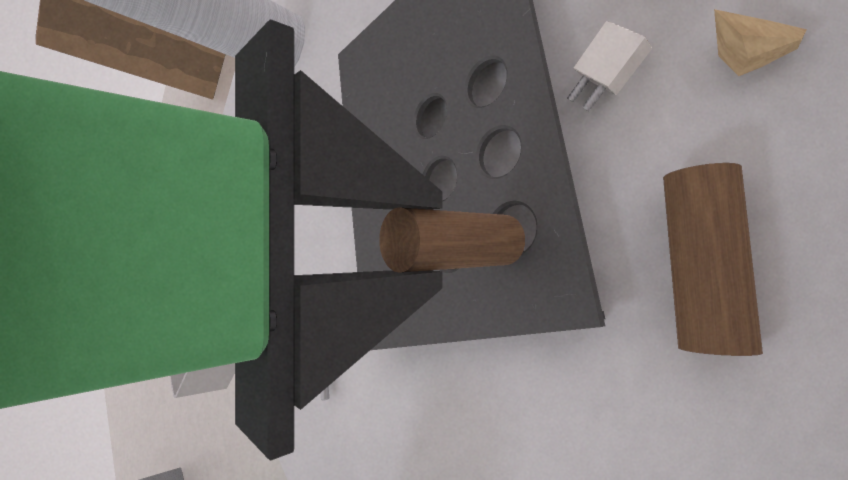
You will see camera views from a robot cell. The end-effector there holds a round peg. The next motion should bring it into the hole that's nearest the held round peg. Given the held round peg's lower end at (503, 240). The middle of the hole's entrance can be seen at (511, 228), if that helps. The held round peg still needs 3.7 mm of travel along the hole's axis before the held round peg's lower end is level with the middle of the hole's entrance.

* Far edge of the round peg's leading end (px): (484, 236)
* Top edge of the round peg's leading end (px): (506, 215)
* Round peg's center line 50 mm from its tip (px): (405, 240)
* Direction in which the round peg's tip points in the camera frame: [0.74, 0.00, 0.67]
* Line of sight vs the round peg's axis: 37°
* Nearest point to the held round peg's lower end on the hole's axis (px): (506, 227)
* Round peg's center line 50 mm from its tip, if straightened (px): (413, 226)
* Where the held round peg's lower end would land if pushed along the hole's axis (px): (508, 240)
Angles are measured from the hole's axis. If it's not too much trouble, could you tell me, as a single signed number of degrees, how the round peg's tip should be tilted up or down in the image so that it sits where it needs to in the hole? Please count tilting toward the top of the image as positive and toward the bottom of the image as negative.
-5°
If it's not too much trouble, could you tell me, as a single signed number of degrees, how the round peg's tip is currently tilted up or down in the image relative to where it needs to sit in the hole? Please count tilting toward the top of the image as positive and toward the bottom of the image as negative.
+5°
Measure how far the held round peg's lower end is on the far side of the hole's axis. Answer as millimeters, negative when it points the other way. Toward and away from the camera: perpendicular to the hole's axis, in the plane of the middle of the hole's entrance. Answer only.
0
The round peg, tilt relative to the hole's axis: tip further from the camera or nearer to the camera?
Nearer
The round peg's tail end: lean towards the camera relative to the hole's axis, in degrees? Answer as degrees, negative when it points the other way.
-4
